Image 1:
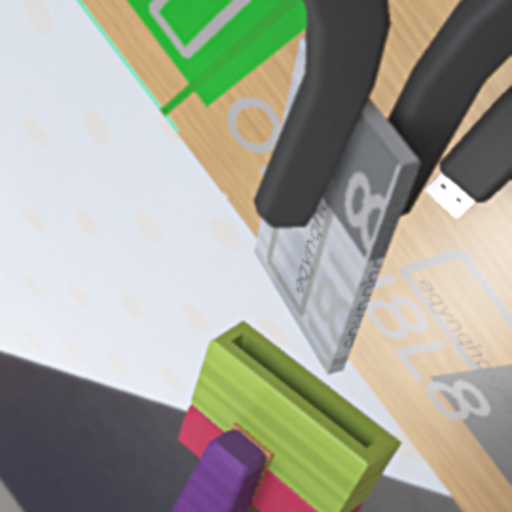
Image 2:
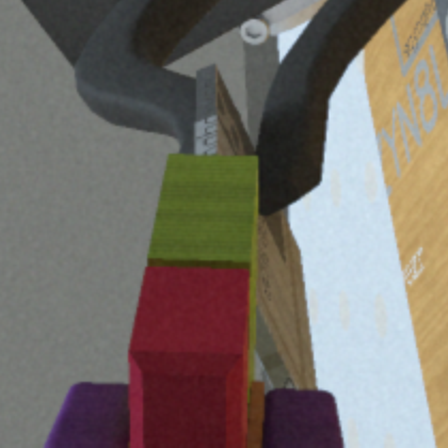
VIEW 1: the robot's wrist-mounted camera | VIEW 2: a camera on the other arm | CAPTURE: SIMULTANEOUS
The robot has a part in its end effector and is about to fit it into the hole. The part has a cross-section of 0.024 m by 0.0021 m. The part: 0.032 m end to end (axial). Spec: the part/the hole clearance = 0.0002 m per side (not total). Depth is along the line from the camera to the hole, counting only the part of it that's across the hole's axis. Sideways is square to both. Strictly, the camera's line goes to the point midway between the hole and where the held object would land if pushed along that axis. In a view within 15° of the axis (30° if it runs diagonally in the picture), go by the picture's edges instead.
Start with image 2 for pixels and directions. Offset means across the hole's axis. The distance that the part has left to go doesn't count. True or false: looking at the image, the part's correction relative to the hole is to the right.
False

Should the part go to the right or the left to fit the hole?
It should go to the left.

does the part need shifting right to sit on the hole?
no

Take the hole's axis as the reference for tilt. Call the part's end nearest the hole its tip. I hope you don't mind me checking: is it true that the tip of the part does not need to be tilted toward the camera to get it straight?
Yes

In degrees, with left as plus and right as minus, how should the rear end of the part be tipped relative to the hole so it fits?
-4°

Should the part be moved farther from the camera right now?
No

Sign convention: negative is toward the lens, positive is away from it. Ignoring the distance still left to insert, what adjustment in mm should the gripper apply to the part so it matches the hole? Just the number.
-7.0
